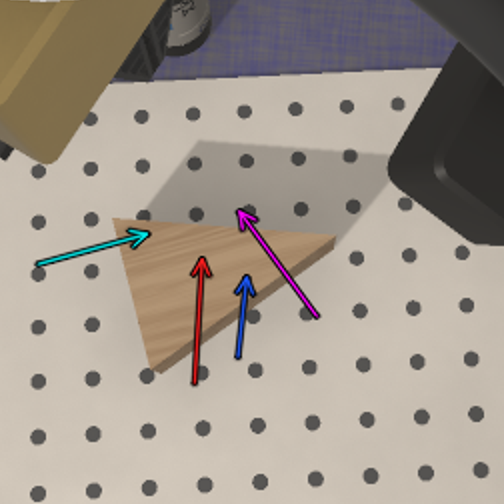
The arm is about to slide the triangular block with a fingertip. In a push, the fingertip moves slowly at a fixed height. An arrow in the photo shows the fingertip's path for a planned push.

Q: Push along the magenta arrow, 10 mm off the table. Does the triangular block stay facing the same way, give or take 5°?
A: No
